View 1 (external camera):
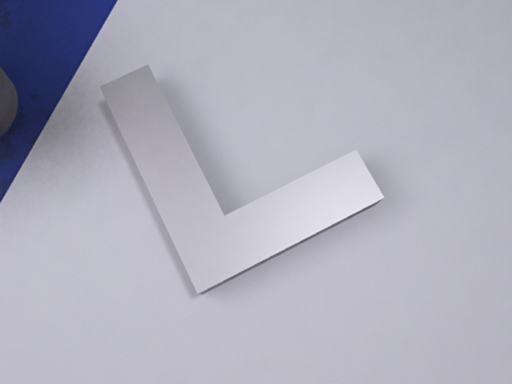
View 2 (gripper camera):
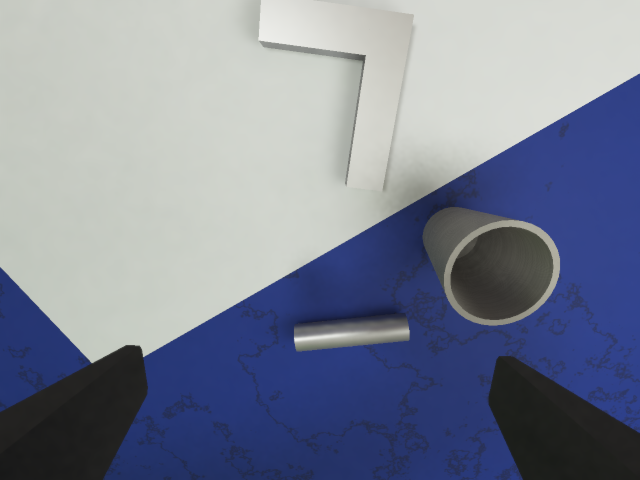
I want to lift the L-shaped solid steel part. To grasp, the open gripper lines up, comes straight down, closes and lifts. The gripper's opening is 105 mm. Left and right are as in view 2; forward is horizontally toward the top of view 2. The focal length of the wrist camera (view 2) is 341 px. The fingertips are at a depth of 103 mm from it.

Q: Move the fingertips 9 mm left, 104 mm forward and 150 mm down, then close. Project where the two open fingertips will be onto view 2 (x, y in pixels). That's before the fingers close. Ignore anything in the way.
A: (224, 73) and (391, 77)

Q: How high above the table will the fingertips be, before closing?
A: 11 mm

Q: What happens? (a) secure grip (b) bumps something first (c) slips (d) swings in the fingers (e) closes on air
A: b

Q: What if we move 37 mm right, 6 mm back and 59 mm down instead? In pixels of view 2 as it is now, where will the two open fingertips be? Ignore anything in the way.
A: (287, 297) and (510, 303)

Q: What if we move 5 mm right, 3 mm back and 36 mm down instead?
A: (203, 315) and (462, 322)

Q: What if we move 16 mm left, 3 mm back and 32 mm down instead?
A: (145, 322) and (411, 330)

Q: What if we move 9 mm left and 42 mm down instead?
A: (174, 302) and (424, 309)

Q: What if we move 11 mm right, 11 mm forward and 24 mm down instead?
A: (204, 299) and (497, 307)

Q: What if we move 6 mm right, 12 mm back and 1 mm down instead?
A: (170, 398) and (505, 408)
